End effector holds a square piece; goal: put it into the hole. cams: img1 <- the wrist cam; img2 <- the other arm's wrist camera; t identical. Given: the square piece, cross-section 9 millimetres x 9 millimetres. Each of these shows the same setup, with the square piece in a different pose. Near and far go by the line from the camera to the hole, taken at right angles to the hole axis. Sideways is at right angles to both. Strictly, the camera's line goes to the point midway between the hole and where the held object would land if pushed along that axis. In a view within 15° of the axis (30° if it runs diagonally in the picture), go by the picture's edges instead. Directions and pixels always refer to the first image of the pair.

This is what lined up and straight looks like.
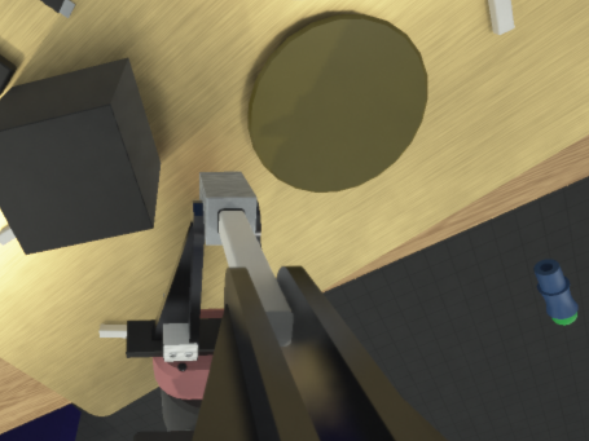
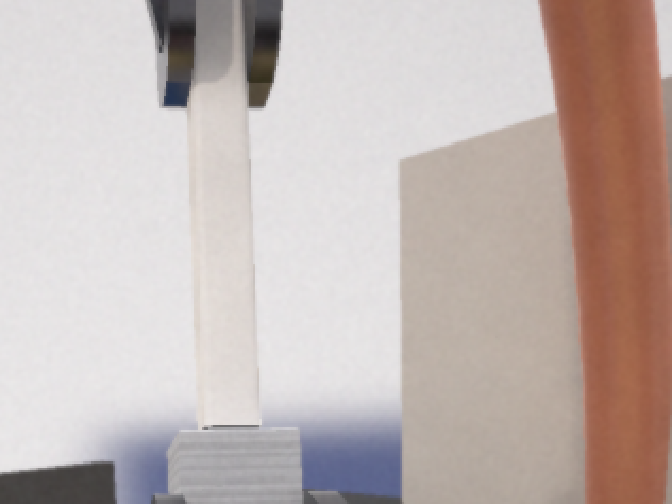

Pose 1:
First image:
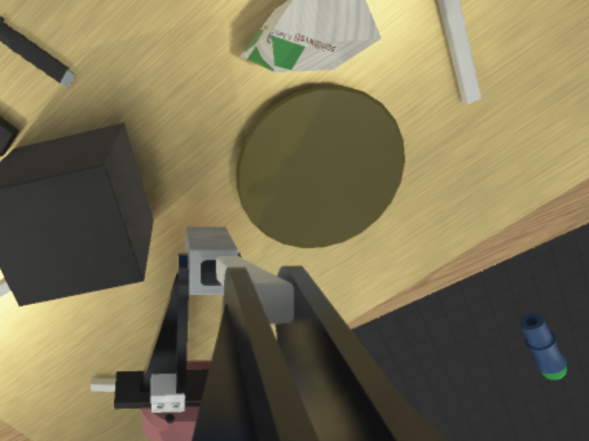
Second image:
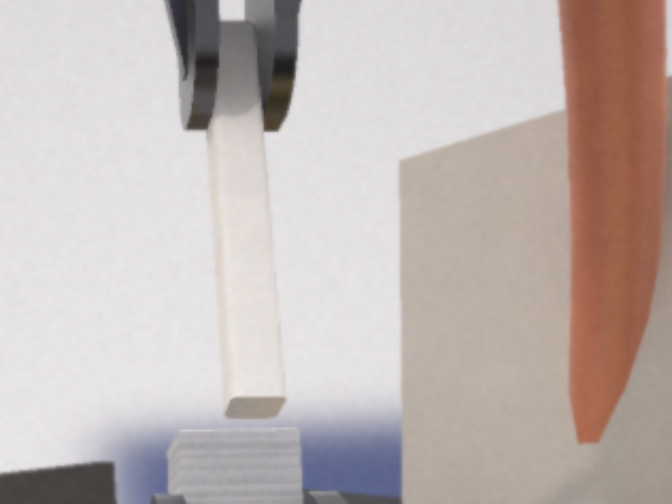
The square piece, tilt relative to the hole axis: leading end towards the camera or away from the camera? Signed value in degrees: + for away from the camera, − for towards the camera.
10.2
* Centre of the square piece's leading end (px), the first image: (228, 268)
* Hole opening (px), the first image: (213, 272)
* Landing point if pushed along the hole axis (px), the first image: (227, 264)
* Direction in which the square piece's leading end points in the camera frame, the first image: [-0.09, -0.11, 0.99]
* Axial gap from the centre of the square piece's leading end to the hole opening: 5.5 mm

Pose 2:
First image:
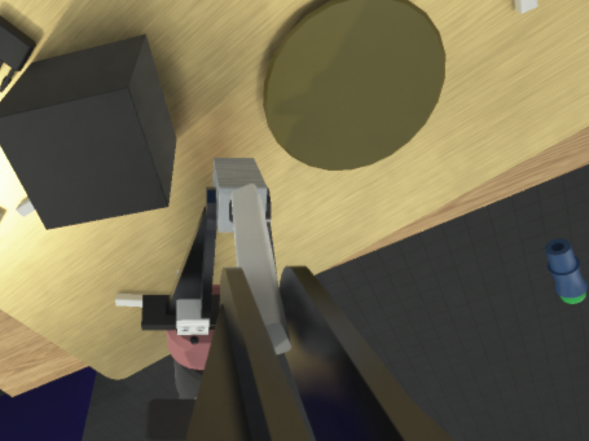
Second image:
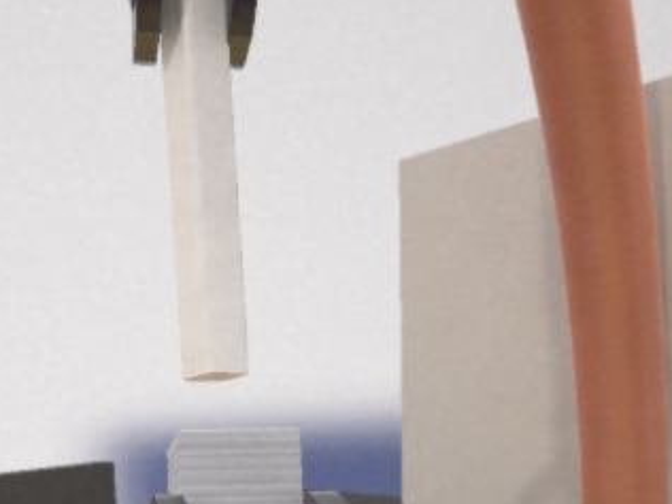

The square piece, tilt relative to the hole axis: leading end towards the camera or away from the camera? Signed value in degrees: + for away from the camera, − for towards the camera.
-4.5
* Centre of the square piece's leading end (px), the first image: (246, 198)
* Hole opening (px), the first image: (242, 210)
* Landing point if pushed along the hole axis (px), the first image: (242, 186)
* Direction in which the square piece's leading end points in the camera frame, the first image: [0.00, -0.56, 0.83]
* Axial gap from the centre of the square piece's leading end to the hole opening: 12.1 mm

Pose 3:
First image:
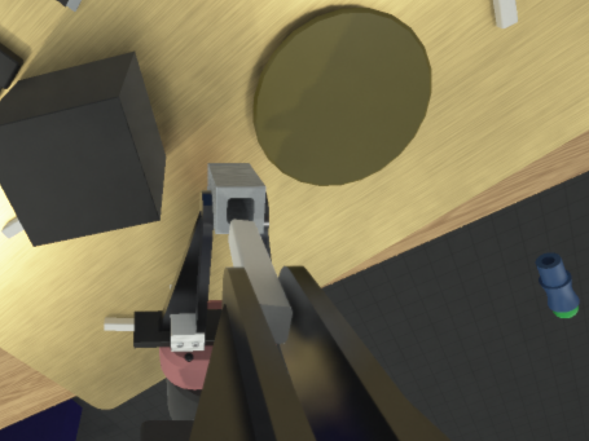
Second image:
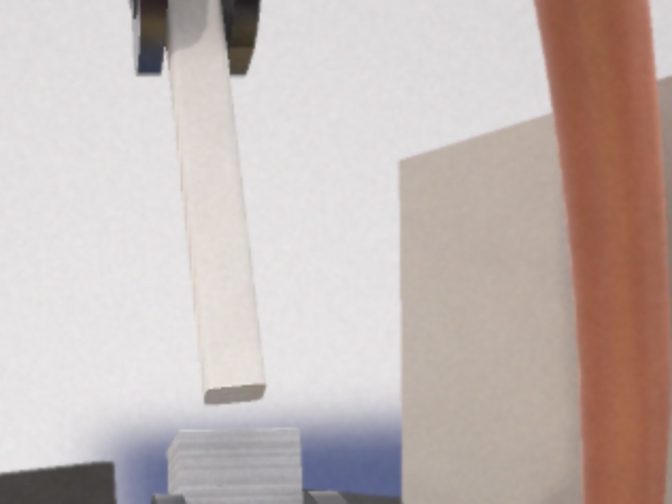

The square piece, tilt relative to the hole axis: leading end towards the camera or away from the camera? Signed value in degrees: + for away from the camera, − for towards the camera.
5.1
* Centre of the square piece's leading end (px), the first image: (241, 232)
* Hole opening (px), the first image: (240, 211)
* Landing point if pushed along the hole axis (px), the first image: (239, 227)
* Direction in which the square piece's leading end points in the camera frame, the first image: [-0.02, -0.35, 0.94]
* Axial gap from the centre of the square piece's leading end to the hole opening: 5.5 mm

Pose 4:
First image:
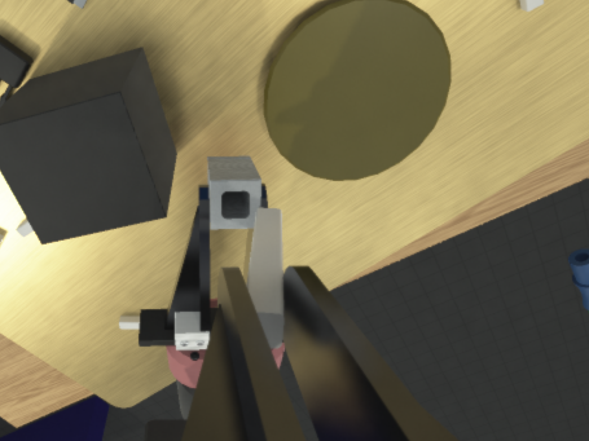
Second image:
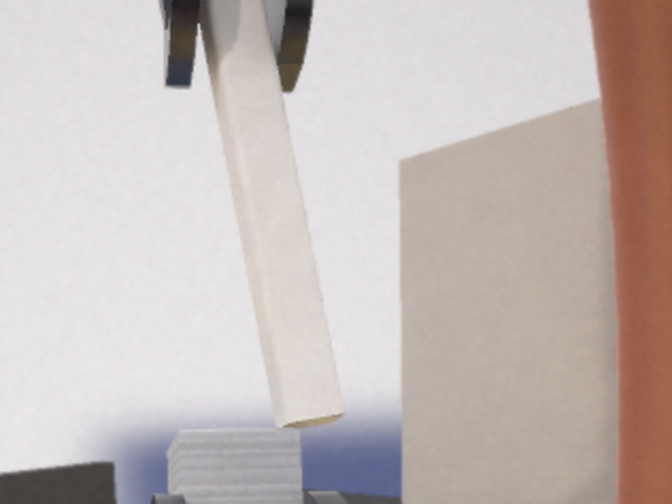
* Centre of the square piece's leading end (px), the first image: (268, 220)
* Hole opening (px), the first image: (235, 205)
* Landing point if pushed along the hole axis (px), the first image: (267, 219)
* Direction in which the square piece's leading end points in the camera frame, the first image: [0.13, -0.42, 0.90]
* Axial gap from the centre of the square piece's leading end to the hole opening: 1.2 mm

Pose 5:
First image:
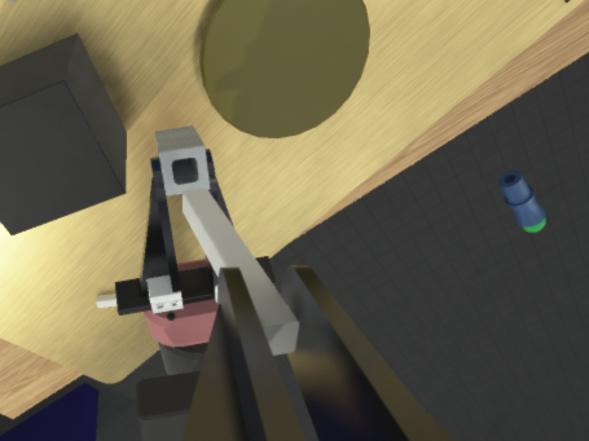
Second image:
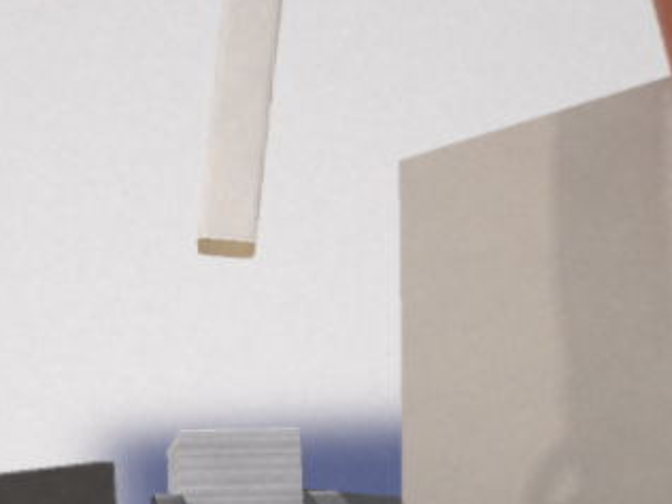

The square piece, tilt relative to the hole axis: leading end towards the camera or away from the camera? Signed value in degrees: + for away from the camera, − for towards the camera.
-8.6
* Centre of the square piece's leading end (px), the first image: (195, 201)
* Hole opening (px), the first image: (185, 171)
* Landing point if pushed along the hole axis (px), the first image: (186, 177)
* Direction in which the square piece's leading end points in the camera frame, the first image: [-0.27, -0.53, 0.80]
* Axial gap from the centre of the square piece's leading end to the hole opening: 29.5 mm
